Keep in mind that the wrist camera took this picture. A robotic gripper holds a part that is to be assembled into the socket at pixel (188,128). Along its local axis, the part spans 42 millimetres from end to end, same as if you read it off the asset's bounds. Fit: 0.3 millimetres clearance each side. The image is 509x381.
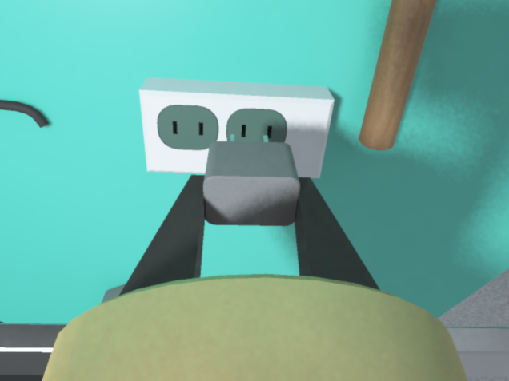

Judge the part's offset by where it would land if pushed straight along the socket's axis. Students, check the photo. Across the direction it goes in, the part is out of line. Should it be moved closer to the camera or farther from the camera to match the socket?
Farther
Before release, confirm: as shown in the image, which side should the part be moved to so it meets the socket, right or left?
Left
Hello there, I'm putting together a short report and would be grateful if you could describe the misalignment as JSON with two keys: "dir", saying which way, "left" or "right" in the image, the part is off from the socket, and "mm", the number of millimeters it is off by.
{"dir": "right", "mm": 26.8}
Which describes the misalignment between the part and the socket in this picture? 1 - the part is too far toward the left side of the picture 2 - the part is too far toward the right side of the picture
2
